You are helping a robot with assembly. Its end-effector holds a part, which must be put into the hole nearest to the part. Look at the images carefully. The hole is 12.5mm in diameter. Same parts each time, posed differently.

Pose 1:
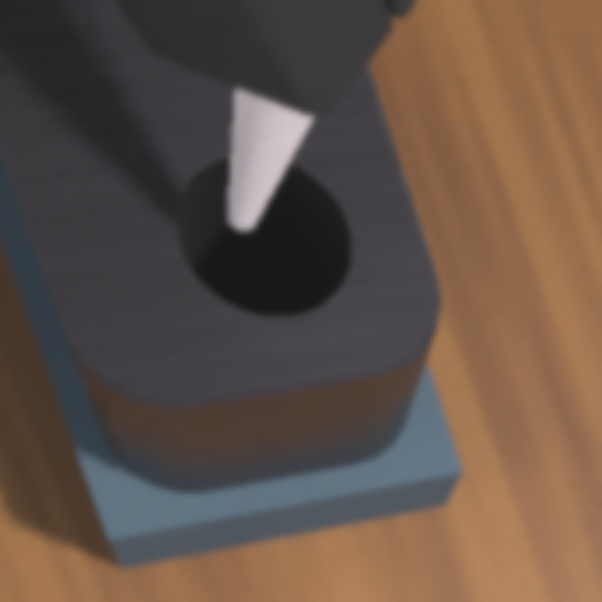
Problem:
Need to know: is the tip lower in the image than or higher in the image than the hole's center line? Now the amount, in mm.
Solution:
lower, 1 mm
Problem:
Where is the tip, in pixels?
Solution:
[241, 218]

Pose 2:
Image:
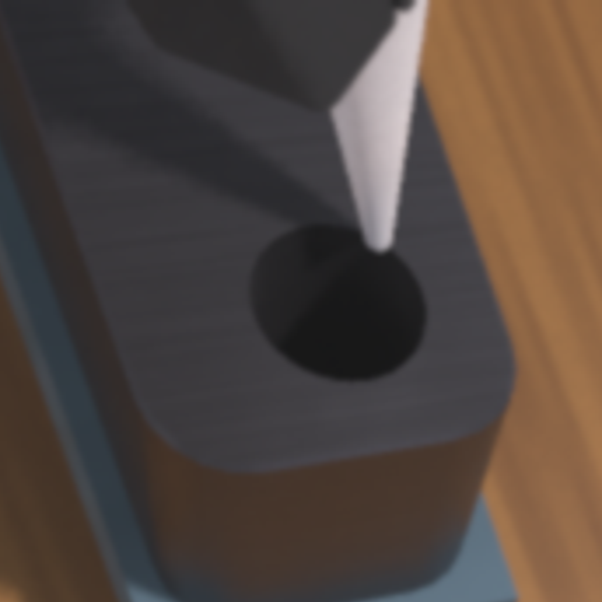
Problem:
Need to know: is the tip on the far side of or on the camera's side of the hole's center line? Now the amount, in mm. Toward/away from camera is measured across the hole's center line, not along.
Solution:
far side, 5 mm
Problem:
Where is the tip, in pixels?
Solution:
[378, 238]
